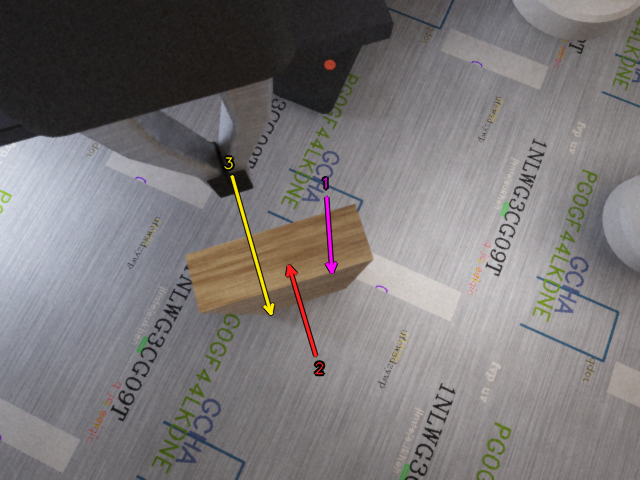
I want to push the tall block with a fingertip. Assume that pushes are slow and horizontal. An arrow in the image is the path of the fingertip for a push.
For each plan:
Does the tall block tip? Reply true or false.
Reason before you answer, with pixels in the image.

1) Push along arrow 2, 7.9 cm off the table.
Center of mass: (293, 277)
Path: (315, 355) to (289, 266)
The push is 7.9 cm up, and the edge of the base is 0.9 cm past the center of mass.
Tipping takes table friction over about 0.1, and most tables have more.
Answer: true
